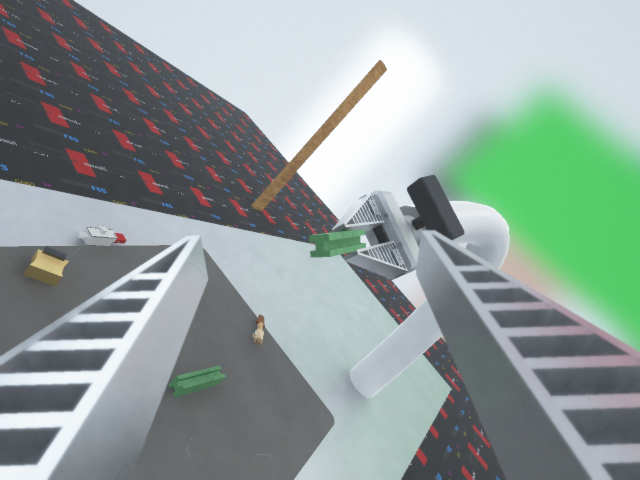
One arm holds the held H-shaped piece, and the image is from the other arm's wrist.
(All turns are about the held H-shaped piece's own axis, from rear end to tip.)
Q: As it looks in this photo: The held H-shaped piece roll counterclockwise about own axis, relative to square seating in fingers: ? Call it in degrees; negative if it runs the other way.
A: -22.6
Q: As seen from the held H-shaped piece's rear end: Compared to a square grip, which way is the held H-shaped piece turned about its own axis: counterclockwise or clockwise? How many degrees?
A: counterclockwise, 22.6°
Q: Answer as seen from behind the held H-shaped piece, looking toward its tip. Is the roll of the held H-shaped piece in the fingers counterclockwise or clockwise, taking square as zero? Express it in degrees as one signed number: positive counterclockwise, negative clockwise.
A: +22.6
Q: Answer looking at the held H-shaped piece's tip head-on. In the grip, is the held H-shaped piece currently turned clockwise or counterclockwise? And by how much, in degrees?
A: clockwise, 22.6°
